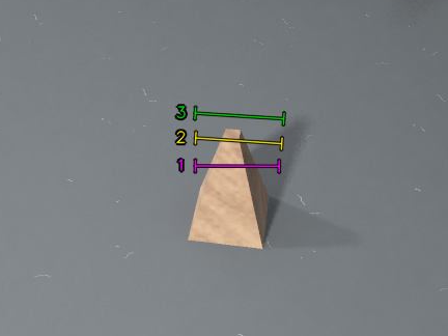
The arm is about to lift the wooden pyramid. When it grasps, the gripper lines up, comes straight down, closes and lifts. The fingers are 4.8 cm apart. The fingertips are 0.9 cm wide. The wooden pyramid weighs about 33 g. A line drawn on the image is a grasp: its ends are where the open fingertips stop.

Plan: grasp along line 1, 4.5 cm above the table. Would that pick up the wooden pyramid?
Yes.
